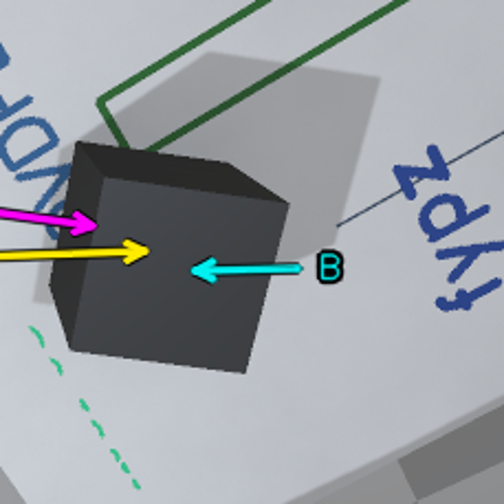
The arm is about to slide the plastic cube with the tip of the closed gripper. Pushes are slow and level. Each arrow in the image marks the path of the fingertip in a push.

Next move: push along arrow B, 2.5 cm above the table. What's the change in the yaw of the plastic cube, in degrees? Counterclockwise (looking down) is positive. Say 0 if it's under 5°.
-10
